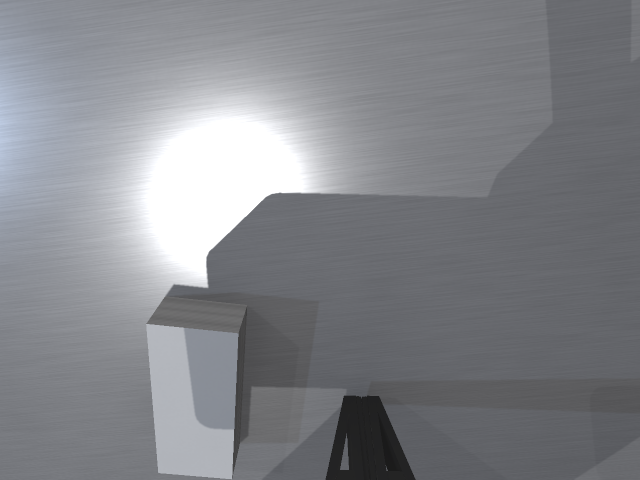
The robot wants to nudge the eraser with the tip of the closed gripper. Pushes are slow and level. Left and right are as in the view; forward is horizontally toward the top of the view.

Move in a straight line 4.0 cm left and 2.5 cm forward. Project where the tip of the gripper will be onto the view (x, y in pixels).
(214, 337)

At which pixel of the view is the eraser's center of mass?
(200, 393)

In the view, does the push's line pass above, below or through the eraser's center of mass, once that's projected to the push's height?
Above it

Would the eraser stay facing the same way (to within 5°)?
No.
